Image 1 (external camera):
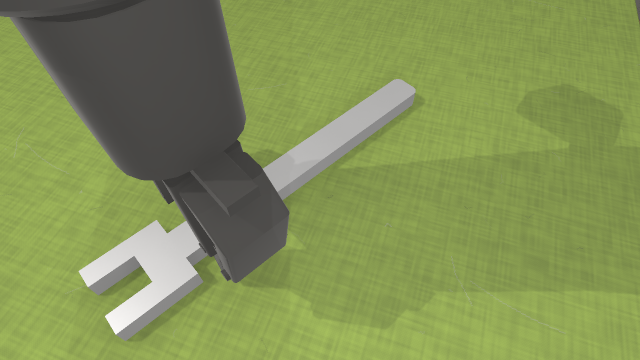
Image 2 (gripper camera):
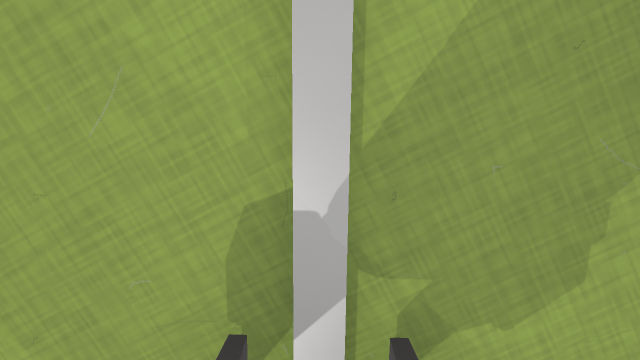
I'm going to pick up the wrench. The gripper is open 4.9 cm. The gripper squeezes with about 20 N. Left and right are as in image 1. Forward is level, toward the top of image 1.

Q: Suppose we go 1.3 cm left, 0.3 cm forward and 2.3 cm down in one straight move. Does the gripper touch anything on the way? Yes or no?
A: Yes
